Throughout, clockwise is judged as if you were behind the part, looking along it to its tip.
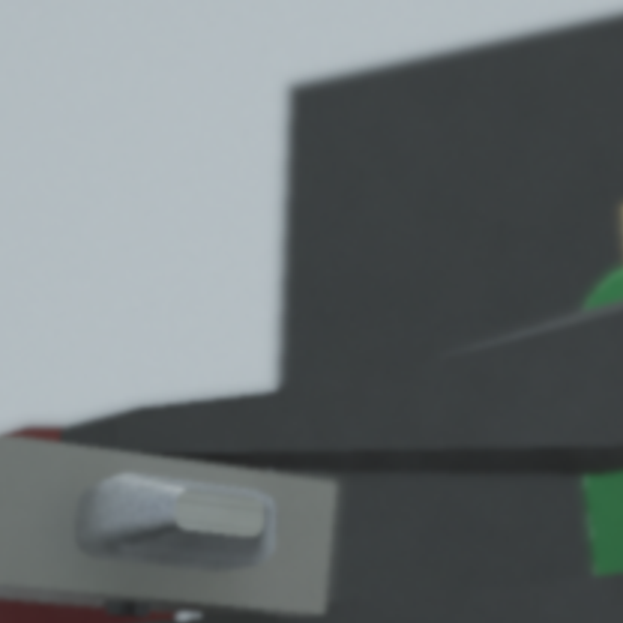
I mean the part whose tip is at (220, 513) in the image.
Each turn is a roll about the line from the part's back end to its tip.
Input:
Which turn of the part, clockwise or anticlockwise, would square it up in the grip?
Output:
clockwise
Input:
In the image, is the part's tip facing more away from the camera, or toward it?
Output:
toward
